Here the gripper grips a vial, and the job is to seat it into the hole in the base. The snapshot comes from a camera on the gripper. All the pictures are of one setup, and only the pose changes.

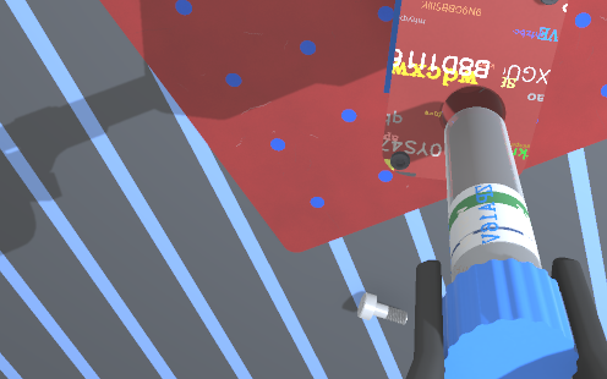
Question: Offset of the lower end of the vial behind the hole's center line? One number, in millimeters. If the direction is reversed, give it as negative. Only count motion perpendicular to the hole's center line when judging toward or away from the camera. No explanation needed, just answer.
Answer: 0

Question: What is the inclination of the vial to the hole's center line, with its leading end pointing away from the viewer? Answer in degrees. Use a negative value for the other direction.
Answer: 0

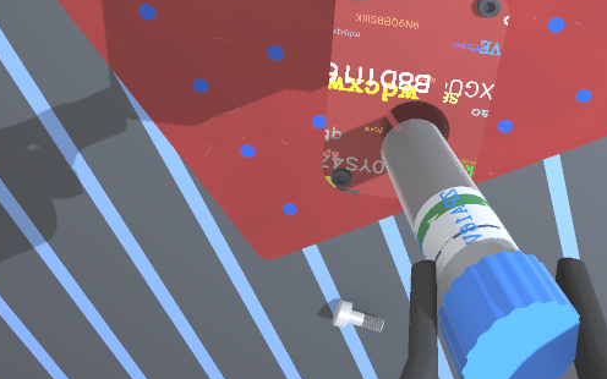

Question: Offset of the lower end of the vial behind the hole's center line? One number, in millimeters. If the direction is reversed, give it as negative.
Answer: 2

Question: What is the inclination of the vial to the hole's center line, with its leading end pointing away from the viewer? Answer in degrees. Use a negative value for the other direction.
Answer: 5

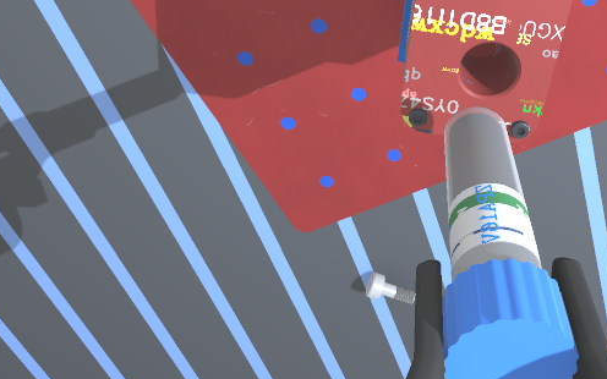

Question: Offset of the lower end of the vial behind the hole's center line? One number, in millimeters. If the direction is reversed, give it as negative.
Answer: 8

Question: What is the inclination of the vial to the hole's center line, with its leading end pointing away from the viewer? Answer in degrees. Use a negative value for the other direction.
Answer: 0

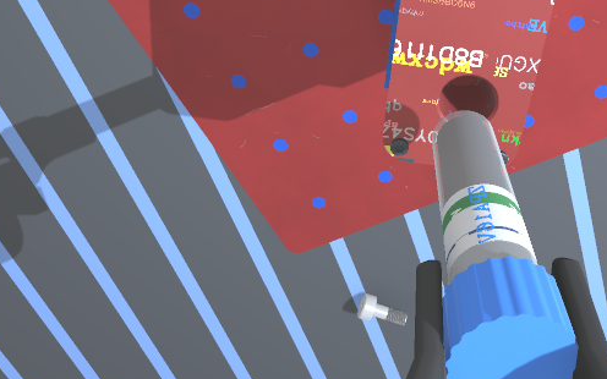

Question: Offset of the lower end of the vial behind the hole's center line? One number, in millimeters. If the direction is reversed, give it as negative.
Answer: 0

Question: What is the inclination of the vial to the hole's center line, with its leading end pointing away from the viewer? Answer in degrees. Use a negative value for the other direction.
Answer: -1

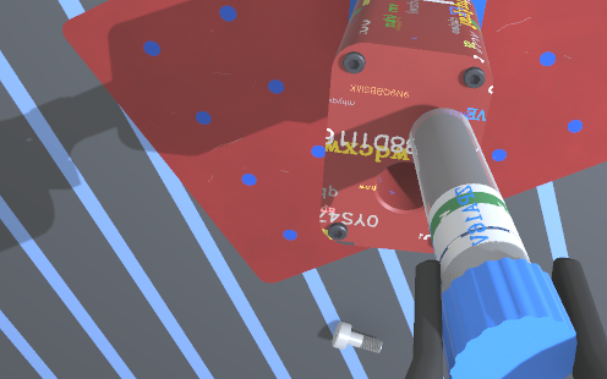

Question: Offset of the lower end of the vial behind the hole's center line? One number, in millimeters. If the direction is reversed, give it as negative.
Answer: -21

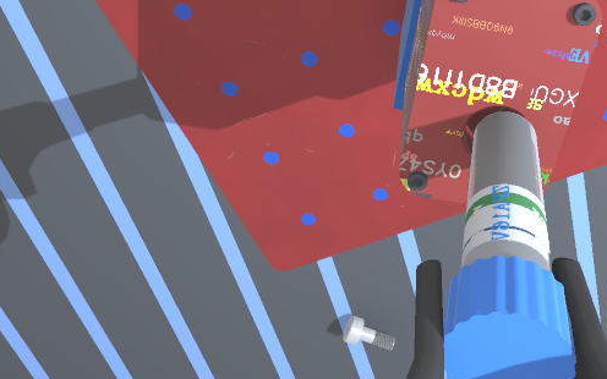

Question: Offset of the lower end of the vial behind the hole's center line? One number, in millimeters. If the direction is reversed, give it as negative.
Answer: -1
